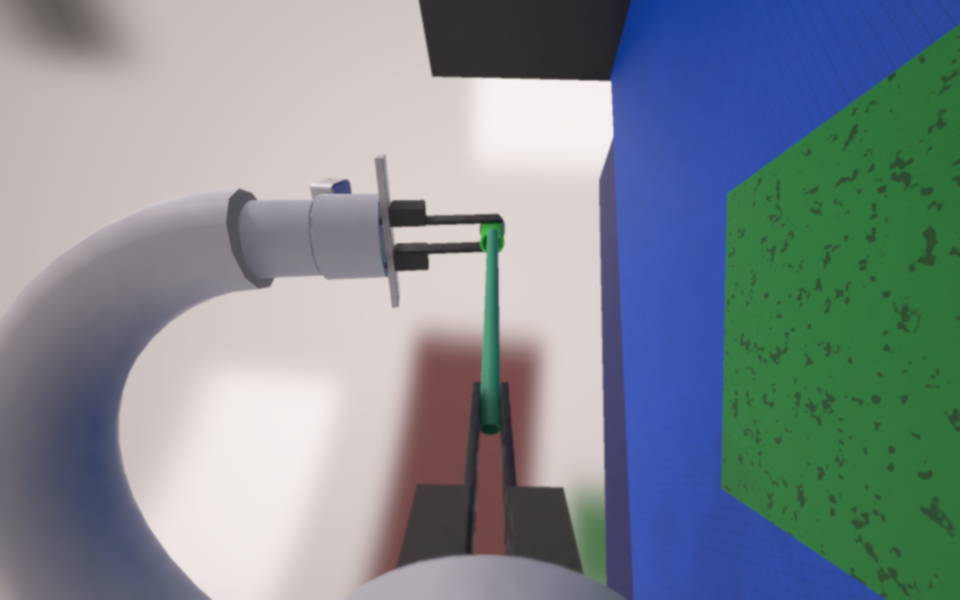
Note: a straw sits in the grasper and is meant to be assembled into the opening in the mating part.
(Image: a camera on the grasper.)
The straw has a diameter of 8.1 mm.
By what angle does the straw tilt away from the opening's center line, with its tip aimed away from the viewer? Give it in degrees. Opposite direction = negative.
-8.7
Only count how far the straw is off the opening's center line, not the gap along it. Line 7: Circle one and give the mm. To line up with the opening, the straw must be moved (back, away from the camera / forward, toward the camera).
Back, away from the camera, 8.0 mm
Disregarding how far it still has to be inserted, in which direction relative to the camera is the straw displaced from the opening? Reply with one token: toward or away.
toward
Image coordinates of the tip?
[492, 233]
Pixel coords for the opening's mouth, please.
[492, 243]
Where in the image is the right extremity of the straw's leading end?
[498, 233]
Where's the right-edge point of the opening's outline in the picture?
[501, 243]
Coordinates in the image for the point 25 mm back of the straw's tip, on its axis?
[492, 250]
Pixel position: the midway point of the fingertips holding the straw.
[490, 399]
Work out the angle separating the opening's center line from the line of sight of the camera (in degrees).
19.6
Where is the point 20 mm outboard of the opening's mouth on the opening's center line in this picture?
[492, 253]
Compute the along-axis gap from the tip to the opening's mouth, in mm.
1.0
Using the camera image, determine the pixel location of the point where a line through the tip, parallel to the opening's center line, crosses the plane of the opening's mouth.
[492, 233]
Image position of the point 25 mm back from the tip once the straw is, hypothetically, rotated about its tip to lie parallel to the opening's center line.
[492, 245]
